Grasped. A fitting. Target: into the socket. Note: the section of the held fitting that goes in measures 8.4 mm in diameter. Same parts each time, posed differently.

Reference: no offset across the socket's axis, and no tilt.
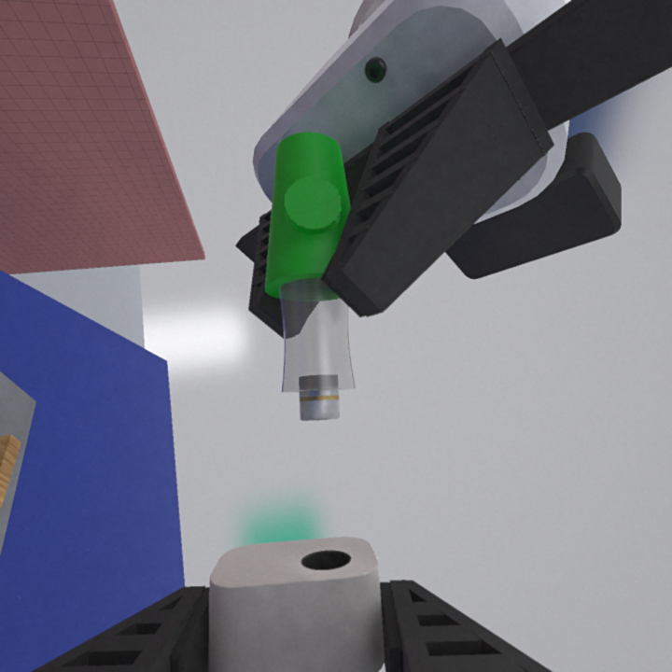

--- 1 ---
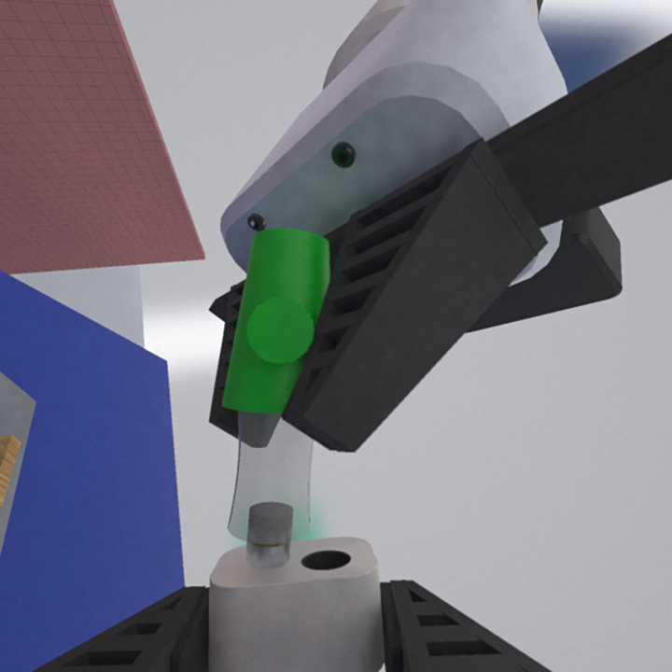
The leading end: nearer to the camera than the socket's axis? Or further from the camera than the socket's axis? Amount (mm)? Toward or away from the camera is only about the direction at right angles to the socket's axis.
nearer, 1.6 mm

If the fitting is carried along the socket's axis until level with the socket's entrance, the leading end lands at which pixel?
(267, 568)

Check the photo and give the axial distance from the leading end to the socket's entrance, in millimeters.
1.8 mm

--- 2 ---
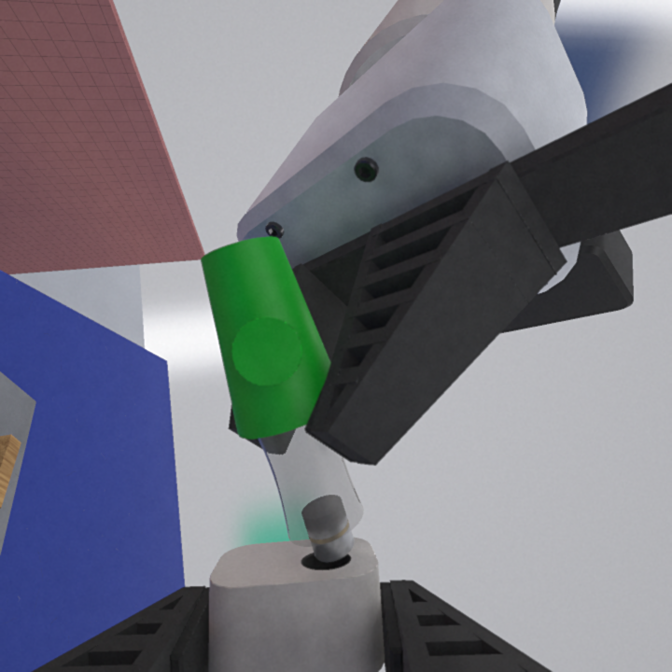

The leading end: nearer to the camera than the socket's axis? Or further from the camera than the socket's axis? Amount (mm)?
further, 1.5 mm

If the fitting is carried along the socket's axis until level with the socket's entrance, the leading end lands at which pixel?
(335, 556)

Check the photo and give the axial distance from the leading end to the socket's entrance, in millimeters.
1.5 mm

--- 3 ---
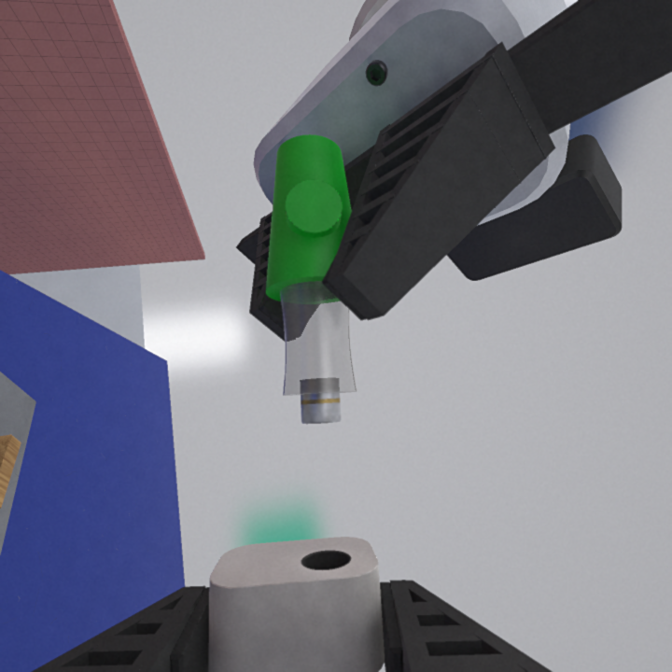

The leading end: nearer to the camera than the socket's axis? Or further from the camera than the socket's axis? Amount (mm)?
further, 0.2 mm

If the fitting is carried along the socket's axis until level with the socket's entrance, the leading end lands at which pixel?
(327, 559)

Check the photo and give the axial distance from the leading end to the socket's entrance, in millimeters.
26.1 mm

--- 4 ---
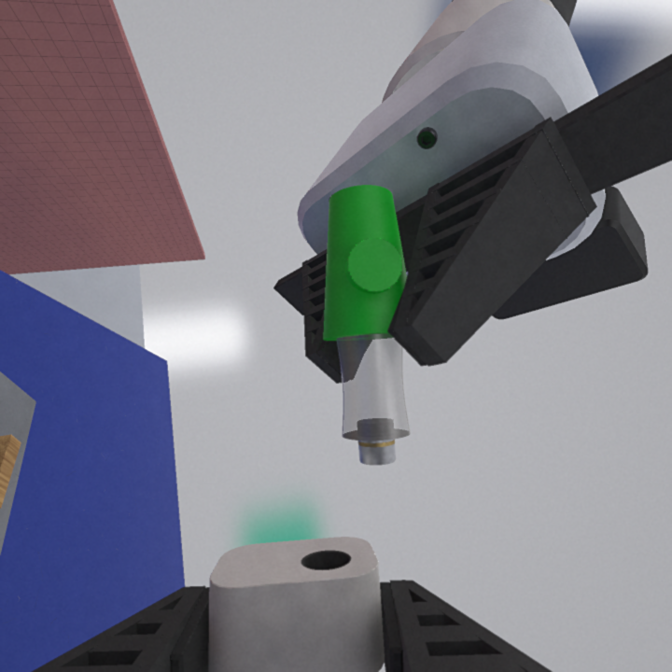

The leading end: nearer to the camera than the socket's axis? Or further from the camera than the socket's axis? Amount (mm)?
further, 9.6 mm

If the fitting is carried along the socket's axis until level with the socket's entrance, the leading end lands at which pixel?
(383, 539)

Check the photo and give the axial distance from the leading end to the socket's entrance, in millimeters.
16.6 mm
